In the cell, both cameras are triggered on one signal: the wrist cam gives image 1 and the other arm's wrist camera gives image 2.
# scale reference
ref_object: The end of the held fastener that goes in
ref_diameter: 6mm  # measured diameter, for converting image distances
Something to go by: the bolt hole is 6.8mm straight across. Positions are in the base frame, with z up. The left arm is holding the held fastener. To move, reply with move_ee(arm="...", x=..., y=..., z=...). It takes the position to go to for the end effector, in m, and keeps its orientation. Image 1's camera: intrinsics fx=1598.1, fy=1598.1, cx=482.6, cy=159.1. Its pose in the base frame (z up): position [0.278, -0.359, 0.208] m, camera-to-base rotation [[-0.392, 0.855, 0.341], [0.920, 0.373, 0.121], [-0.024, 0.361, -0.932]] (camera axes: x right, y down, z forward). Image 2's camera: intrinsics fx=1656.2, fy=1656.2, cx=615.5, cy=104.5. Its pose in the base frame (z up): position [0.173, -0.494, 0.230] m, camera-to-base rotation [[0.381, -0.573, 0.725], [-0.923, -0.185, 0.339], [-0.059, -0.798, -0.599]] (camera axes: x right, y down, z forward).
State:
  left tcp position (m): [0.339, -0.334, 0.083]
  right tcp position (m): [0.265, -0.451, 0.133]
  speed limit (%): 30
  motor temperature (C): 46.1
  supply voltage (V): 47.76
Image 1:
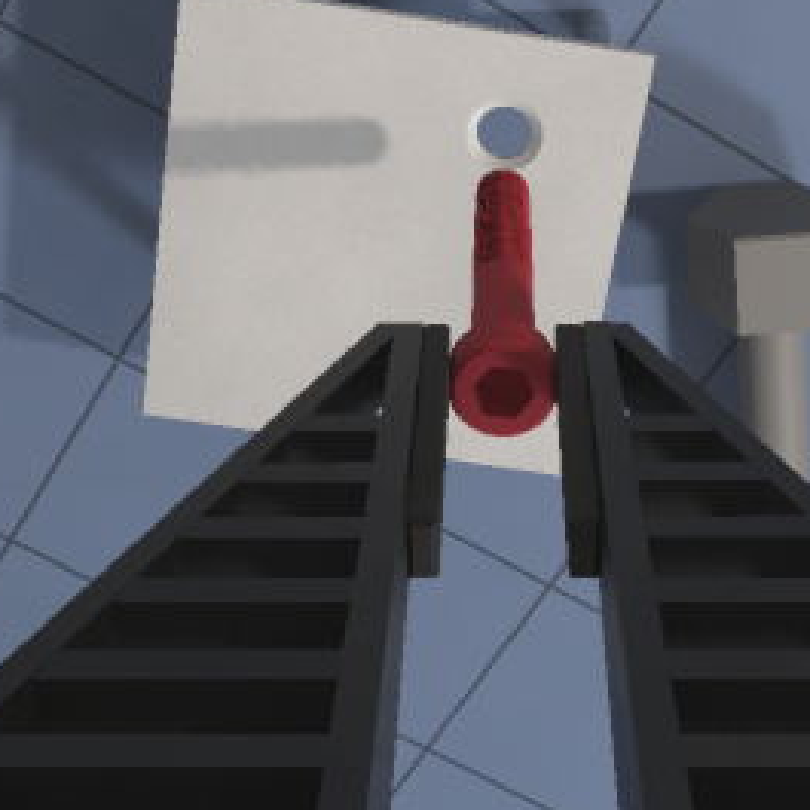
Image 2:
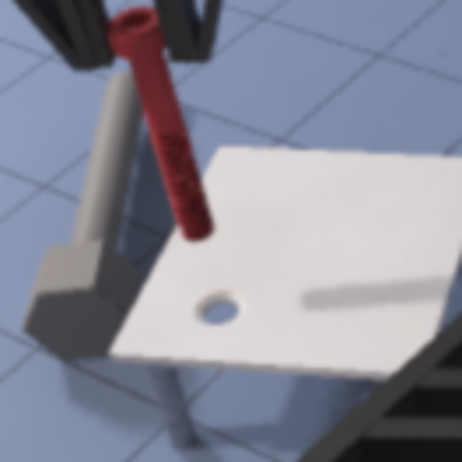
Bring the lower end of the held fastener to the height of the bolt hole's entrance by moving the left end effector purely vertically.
move_ee(arm="left", x=0.339, y=-0.334, z=0.065)
